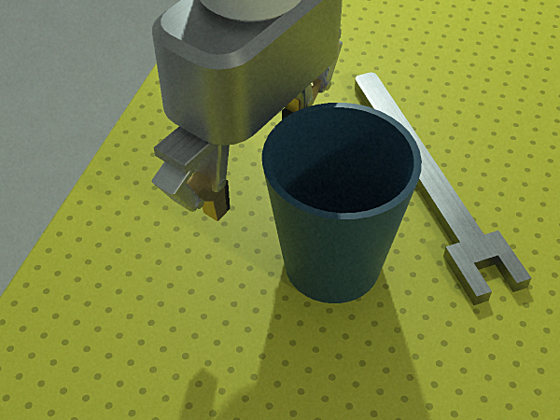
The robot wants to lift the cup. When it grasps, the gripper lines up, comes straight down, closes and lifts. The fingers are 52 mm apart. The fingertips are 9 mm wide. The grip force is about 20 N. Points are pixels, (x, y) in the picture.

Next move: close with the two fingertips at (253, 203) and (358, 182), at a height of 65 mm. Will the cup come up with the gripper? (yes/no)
yes
